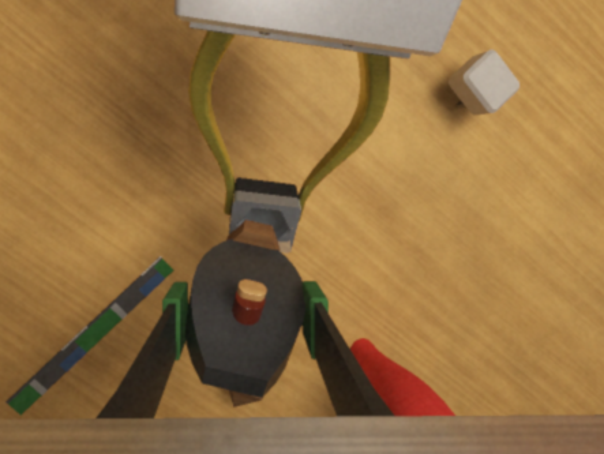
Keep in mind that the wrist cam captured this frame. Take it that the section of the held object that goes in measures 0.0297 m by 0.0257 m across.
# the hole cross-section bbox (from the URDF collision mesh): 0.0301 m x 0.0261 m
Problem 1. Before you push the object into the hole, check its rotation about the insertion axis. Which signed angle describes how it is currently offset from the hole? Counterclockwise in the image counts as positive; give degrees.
-3.5°
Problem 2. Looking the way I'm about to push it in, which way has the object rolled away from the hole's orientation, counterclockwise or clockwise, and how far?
Clockwise, 3.5°.
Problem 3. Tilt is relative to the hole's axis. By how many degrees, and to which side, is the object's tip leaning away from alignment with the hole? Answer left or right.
4.9 degrees, right
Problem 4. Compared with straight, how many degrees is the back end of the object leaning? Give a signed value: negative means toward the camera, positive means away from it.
-5.1°
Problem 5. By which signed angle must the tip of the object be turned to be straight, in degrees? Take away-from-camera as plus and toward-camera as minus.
-5.1°
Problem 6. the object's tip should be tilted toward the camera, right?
yes
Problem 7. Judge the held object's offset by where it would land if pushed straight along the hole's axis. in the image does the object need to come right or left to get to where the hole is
right
